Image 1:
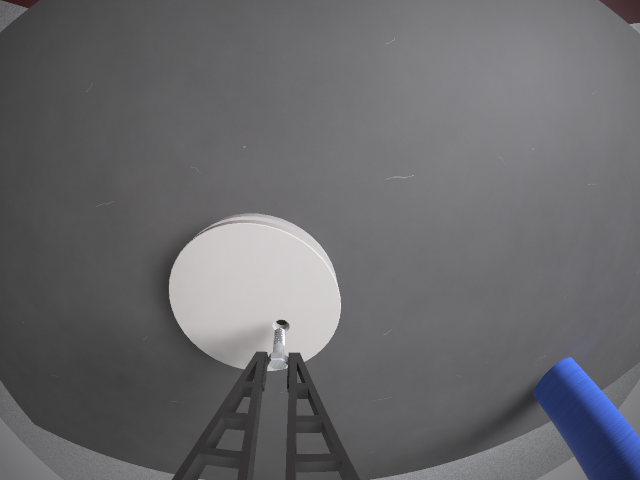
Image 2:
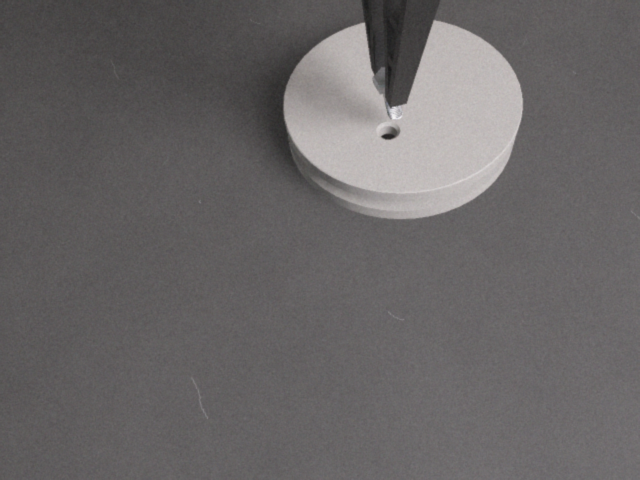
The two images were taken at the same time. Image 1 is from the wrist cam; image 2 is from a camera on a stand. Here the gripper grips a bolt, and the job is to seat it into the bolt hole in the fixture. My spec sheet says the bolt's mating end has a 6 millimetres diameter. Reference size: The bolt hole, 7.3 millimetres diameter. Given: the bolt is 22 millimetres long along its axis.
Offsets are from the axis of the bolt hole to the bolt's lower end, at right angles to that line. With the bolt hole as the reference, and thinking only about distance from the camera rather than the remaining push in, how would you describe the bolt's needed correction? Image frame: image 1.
Further from the camera

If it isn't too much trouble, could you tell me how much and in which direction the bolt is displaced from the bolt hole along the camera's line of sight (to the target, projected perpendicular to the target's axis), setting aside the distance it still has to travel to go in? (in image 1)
2.8 mm toward the camera

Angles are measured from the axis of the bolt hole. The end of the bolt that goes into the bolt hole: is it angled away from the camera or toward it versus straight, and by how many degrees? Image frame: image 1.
Toward the camera, 10°

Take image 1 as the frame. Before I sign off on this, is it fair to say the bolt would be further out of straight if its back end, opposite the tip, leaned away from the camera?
Yes

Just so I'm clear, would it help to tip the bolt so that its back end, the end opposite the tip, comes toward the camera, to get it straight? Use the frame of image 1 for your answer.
Yes
